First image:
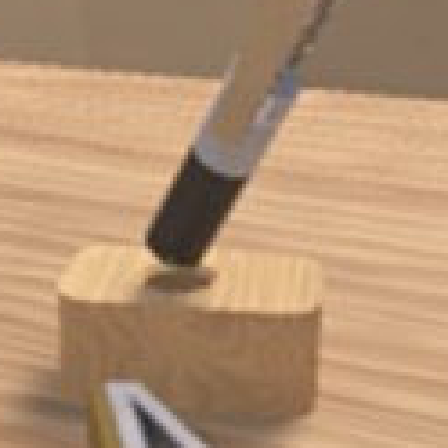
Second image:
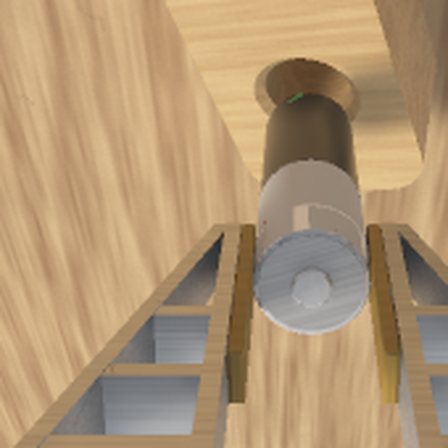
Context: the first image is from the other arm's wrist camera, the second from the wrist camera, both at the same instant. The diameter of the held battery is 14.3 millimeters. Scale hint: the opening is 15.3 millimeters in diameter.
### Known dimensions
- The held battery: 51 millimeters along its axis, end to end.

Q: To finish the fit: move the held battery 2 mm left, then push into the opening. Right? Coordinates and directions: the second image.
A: No. Tilt the held battery's back end 5 degrees left and 29 degrees away from the camera, pivoting on its leading end. Then make that move, and push it straight in.
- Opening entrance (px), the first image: (177, 276)
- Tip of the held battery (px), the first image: (173, 247)
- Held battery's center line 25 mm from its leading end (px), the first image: (218, 166)
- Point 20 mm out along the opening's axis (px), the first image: (178, 193)
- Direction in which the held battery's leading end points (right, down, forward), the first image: [-0.25, 0.69, 0.68]
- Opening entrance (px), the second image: (306, 96)
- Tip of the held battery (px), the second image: (308, 132)
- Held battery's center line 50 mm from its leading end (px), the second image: (311, 284)
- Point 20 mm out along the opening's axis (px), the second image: (284, 188)
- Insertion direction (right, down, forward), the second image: [0.18, -0.73, 0.66]
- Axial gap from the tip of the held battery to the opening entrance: 8 mm
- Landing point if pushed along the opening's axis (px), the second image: (316, 99)
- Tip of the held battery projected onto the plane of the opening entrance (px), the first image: (173, 278)
